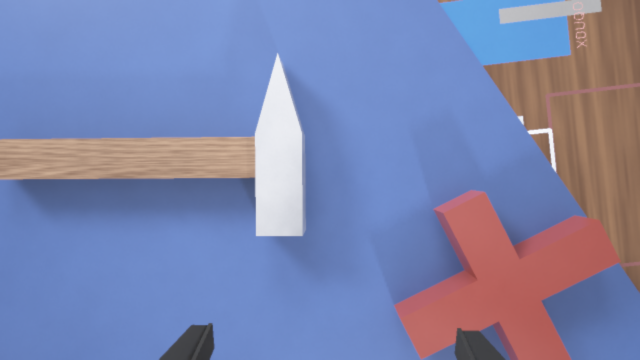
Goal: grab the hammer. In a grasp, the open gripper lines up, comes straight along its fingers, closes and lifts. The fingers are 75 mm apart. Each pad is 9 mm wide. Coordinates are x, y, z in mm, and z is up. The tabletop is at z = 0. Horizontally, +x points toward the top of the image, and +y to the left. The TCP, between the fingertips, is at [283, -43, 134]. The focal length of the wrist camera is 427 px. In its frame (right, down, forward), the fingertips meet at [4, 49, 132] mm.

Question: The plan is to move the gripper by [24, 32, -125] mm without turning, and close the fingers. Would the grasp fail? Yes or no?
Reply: No

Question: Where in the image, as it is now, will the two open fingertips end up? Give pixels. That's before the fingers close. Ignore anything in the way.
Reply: [219, 216] and [342, 218]

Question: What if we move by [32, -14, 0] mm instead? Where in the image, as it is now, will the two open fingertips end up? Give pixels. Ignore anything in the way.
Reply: [259, 232] and [504, 236]
